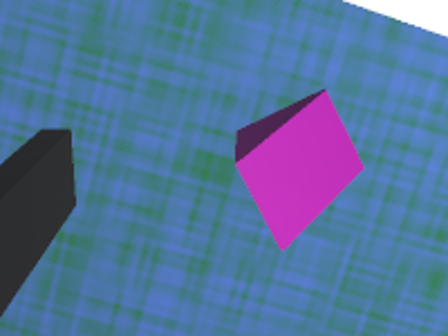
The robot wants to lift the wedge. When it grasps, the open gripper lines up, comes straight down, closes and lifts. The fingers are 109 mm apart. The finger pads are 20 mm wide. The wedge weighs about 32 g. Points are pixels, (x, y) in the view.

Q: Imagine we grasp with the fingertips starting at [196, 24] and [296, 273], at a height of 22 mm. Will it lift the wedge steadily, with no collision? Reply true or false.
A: true
